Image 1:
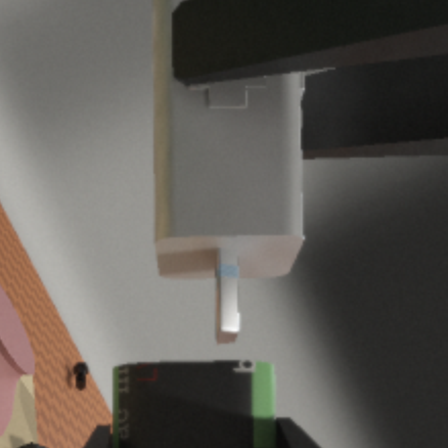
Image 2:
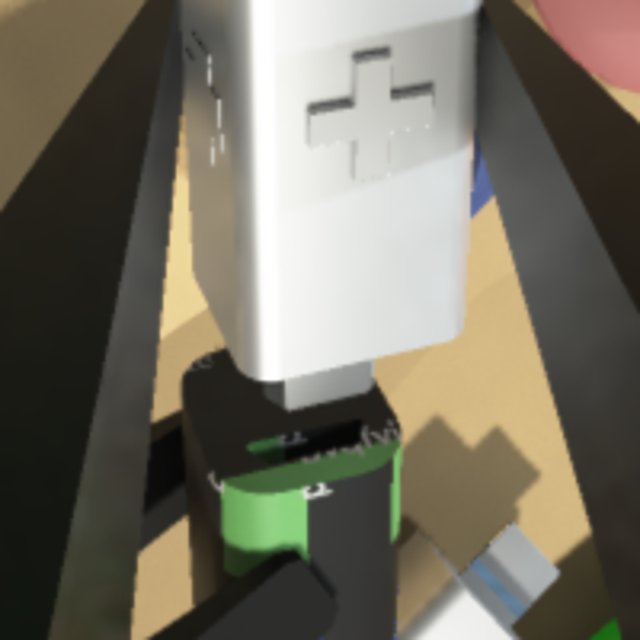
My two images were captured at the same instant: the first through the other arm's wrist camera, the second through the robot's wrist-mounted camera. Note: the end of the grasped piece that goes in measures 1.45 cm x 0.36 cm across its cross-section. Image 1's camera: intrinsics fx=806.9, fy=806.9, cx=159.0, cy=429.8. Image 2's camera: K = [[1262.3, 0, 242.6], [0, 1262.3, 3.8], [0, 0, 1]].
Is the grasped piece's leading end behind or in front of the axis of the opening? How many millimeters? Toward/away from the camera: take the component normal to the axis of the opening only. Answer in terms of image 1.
2.1 mm behind

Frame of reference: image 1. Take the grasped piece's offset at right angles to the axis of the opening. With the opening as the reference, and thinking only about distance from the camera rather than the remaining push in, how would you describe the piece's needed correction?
Closer to the camera

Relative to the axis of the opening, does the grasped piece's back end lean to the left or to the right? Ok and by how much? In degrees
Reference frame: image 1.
0°
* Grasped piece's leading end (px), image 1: [227, 337]
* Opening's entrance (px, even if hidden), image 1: [232, 371]
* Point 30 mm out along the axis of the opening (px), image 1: [229, 206]
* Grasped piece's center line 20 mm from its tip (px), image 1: [225, 229]
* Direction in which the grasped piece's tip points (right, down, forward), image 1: [0.01, 1.00, -0.07]
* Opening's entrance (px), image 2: [310, 442]
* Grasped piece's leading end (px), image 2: [323, 392]
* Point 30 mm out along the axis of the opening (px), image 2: [308, 236]
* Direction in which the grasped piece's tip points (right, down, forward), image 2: [0.03, 0.92, 0.39]
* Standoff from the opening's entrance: 6.6 mm
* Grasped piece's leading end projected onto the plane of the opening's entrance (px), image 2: [323, 434]
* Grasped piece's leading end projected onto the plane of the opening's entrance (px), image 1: [228, 373]
